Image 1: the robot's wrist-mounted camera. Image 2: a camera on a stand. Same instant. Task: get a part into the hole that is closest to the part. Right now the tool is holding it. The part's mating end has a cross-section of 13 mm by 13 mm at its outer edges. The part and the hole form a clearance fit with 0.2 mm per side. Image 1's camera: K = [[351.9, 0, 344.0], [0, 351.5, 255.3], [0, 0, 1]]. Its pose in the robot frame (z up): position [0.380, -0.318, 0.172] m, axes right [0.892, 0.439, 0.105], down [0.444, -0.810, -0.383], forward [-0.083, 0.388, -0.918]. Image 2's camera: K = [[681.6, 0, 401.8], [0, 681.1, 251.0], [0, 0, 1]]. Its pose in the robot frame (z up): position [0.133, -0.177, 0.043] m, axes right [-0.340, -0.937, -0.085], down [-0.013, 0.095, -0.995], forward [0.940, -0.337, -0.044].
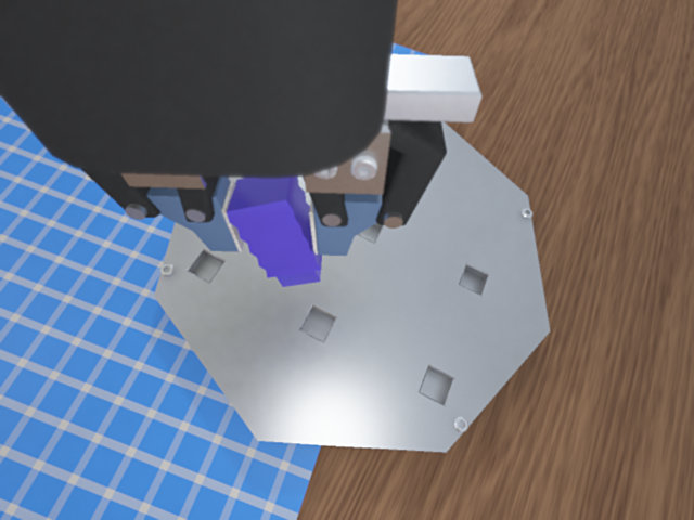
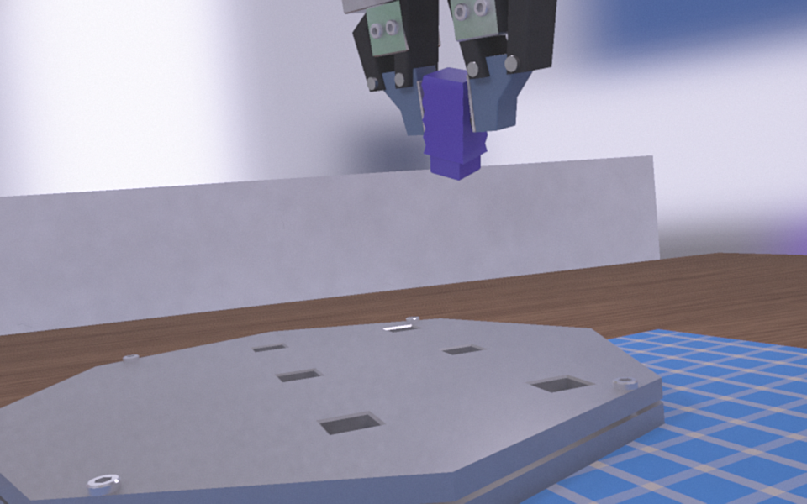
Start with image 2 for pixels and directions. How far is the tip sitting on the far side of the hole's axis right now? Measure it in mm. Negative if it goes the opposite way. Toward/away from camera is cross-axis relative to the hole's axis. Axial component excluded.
-8.1
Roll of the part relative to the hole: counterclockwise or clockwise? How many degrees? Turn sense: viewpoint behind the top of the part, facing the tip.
Counterclockwise, 27°
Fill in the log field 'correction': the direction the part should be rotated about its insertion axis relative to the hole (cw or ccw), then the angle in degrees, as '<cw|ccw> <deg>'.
cw 27
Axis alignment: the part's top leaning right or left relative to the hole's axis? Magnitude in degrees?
Right, 4°
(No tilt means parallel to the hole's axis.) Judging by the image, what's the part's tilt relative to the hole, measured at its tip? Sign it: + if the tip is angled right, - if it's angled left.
-4°
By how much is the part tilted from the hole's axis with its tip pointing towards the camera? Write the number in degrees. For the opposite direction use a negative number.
-27
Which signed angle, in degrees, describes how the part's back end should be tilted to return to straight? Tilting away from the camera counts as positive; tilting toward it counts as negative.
+27°
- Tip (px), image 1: (303, 269)
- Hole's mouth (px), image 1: (317, 323)
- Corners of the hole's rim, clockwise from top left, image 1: (312, 306), (335, 318), (323, 341), (300, 329)
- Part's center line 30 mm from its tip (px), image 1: (267, 204)
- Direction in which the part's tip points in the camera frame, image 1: [0.24, 0.63, 0.74]
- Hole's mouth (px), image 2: (462, 349)
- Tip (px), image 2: (455, 171)
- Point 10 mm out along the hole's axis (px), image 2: (460, 323)
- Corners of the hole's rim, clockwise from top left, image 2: (439, 349), (470, 344), (485, 349), (453, 354)
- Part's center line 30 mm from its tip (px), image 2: (455, 90)
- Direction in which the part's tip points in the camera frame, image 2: [0.04, 0.87, 0.49]
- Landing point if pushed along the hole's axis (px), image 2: (470, 352)
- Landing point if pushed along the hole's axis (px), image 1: (303, 314)
